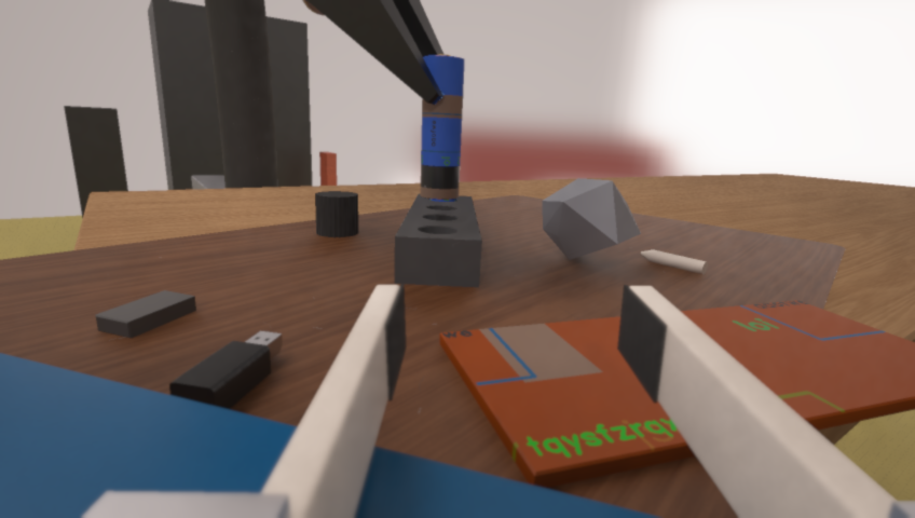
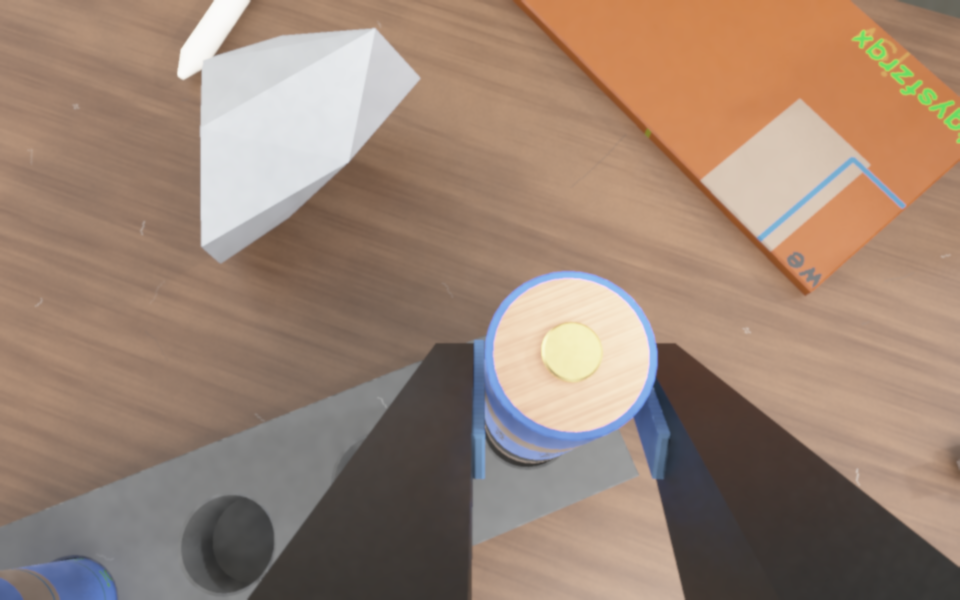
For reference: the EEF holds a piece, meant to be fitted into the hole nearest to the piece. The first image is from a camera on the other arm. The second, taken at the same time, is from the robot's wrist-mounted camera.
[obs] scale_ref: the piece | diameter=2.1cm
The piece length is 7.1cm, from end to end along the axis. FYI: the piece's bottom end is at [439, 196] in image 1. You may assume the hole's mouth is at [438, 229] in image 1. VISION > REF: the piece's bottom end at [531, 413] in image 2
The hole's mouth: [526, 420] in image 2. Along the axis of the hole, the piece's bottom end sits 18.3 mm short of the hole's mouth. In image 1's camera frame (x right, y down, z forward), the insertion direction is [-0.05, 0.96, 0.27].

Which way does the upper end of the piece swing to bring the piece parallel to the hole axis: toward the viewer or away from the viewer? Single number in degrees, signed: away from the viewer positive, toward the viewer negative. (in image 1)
0
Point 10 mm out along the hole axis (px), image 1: [439, 211]
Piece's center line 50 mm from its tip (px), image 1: [442, 99]
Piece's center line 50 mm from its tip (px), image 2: [554, 377]
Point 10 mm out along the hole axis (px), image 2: [529, 416]
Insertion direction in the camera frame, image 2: [0.01, 0.26, 0.97]
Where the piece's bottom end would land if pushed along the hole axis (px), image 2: [526, 421]
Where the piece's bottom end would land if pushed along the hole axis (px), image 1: [438, 229]
